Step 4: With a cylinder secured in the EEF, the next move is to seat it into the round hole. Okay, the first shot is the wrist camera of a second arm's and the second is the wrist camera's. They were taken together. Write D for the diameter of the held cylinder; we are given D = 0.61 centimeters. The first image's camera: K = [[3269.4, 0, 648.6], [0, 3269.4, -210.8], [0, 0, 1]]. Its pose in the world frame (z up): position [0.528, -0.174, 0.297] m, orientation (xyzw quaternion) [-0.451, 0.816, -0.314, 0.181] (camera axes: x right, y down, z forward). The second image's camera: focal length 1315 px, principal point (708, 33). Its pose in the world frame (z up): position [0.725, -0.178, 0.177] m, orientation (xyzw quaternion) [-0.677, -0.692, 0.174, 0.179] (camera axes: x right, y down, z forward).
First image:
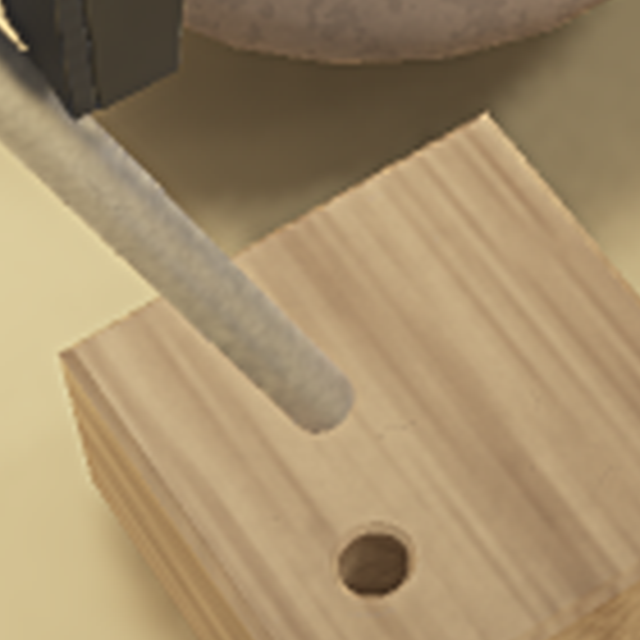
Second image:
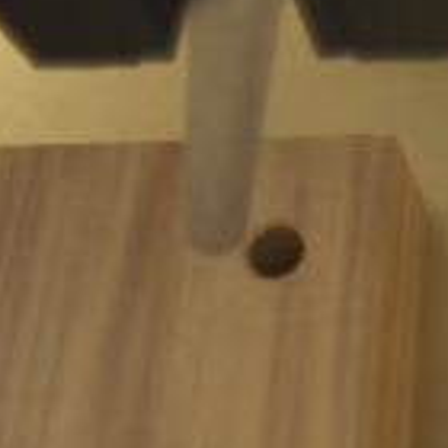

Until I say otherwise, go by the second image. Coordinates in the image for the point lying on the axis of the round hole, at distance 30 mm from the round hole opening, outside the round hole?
(192, 148)
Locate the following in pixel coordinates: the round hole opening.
(274, 249)
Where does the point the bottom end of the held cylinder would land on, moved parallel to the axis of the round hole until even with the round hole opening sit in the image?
(271, 291)
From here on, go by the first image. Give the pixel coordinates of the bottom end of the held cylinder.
(322, 401)
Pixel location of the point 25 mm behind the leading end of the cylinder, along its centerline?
(201, 282)
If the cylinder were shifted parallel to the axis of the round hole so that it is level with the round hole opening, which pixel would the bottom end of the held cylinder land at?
(342, 522)
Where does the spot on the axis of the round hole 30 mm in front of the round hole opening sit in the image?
(347, 385)
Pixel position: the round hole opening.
(373, 560)
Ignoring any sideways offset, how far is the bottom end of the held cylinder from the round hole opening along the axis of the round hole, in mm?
21 mm
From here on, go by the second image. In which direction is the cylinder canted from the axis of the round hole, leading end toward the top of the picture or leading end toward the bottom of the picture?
Up
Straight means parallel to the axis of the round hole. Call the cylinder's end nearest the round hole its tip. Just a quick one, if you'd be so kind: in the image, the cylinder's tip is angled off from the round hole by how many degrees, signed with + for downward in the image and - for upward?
-3.6°
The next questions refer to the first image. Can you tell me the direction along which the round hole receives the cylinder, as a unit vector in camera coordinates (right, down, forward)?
[0.01, 0.68, 0.74]
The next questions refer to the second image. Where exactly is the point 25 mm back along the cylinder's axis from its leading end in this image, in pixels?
(222, 150)
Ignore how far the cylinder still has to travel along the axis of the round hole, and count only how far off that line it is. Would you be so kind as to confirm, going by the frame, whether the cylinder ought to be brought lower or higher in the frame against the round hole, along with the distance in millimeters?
Higher, 5 mm
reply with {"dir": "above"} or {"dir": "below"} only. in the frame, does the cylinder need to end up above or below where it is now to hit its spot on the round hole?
{"dir": "above"}
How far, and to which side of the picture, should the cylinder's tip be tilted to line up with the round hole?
19.4° to the right
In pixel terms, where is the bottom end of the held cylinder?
(215, 228)
